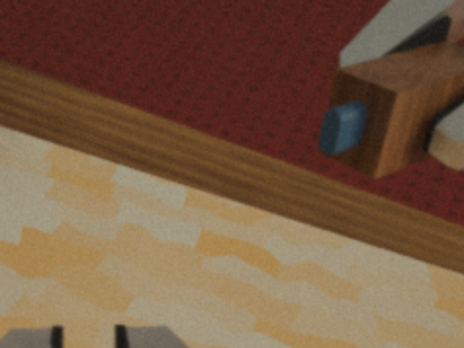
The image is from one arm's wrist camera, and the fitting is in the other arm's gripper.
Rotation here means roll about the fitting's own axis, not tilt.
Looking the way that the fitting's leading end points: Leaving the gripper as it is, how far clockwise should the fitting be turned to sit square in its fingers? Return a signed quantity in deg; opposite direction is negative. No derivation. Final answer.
-12
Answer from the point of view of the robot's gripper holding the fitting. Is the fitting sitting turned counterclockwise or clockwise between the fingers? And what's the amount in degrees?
clockwise, 12°
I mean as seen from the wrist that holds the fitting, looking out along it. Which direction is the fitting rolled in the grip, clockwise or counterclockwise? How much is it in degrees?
clockwise, 12°
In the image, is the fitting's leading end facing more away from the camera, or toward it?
toward
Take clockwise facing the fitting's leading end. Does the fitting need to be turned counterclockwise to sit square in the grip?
no
